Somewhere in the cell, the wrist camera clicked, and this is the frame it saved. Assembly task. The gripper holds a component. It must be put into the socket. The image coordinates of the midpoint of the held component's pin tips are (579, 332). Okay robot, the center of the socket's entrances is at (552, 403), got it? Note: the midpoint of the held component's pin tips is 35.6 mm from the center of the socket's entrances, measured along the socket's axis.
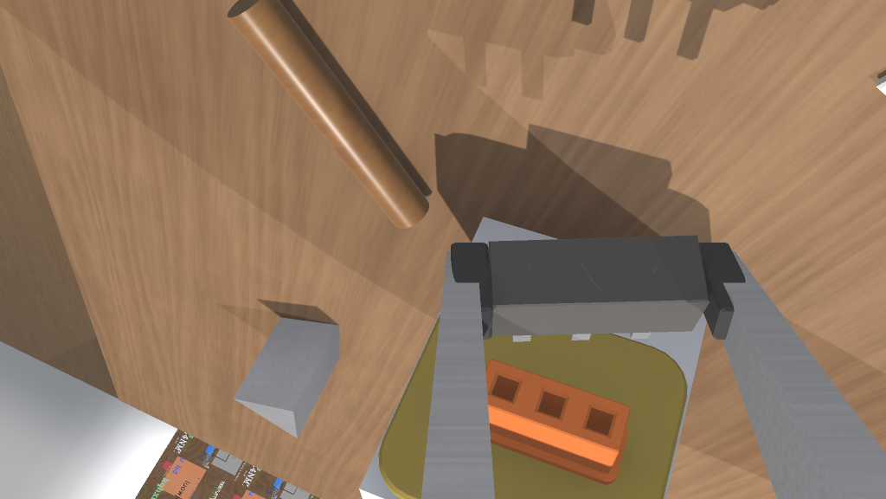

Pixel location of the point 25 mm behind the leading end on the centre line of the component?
(594, 277)

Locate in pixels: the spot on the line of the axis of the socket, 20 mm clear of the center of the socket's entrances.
(560, 366)

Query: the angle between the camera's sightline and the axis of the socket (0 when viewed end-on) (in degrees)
24°

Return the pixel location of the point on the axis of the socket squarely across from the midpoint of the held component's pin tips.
(568, 332)

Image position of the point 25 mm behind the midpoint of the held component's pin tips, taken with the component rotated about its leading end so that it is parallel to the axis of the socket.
(596, 264)

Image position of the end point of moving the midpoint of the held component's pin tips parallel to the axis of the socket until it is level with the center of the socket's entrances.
(561, 402)

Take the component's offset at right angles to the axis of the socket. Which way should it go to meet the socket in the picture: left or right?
Left

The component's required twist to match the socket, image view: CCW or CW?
CW

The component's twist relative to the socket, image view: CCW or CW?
CCW

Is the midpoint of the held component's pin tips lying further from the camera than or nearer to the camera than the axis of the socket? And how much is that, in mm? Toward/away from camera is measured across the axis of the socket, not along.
further, 0.8 mm

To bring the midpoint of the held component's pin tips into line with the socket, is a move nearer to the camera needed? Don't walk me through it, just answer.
yes

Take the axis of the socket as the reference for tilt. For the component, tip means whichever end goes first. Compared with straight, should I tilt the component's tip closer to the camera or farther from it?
Closer to the camera.
